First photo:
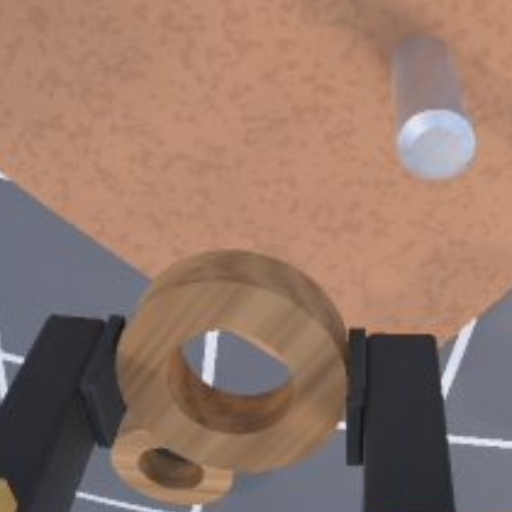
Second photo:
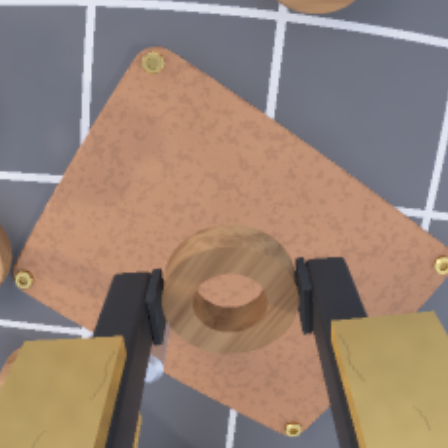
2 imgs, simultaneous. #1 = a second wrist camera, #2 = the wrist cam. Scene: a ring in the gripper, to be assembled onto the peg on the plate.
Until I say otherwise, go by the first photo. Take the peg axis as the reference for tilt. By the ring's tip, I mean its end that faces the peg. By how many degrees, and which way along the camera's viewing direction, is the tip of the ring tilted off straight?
10° away from the camera

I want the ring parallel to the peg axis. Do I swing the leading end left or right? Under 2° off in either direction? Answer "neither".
neither

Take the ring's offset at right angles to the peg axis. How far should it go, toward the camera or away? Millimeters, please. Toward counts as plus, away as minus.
+32.0 mm

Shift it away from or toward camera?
Toward
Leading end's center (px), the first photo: (239, 347)
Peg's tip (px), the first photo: (437, 151)
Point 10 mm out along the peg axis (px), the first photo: (444, 189)
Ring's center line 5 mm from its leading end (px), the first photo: (234, 365)
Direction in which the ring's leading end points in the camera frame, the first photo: [-0.01, -0.29, 0.96]
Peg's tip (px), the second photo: (144, 371)
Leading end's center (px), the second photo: (230, 279)
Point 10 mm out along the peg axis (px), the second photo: (140, 393)
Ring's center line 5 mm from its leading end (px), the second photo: (230, 291)
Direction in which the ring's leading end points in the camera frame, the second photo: [-0.04, -0.56, 0.83]
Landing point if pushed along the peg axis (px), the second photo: (230, 269)
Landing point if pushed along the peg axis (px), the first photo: (244, 322)
